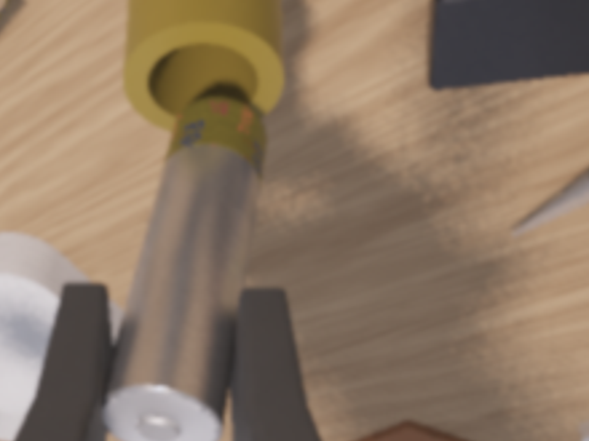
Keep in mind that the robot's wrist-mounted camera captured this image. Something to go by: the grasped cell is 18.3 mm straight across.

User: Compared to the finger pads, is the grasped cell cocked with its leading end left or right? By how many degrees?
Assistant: right, 8°

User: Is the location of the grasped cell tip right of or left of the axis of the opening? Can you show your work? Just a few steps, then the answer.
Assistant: Leading end at [219, 137], opening at [202, 85]
Gap along the axis ≈ 4.0 mm
Pushed straight in, it lands at [219, 120]
Its miss has a component of 17.8 px right
Scale that way ≈ 5.33 px/mm
Offset = 17.8 / 5.33 = 3.3 mm
So: right

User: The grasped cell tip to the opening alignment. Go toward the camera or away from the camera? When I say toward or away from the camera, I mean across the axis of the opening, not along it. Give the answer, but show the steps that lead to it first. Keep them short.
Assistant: Leading end at [219, 137], opening at [202, 85]
Gap along the axis ≈ 4.0 mm
Pushed straight in, it lands at [219, 120]
Its miss has a component of 35.6 px away from the camera
Scale that way ≈ 3.65 px/mm
Offset = 35.6 / 3.65 = 9.8 mm
So: toward

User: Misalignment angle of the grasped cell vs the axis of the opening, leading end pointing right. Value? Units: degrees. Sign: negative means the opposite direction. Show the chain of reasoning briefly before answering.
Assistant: Leading end at [219, 137]
50 mm back along its center line: [176, 342]
If it were straight, that would be at [217, 382]
The difference has a component of 40.8 px left
At about 6.21 px/mm, that's 40.8 / 6.21 = 6.6 mm
Its back end leans asin(6.6 / 50) = 8° that way, so its leading end points right
So: 8

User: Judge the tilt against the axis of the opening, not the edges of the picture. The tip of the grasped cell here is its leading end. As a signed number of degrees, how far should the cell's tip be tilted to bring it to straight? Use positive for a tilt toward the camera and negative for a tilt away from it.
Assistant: +15°

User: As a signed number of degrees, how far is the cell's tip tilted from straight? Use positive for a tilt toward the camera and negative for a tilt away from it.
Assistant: -15°
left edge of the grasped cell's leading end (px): [172, 134]
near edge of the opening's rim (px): [202, 43]
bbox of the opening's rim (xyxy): [147, 43, 258, 122]
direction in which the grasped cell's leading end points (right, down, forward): [0.18, -0.81, 0.56]
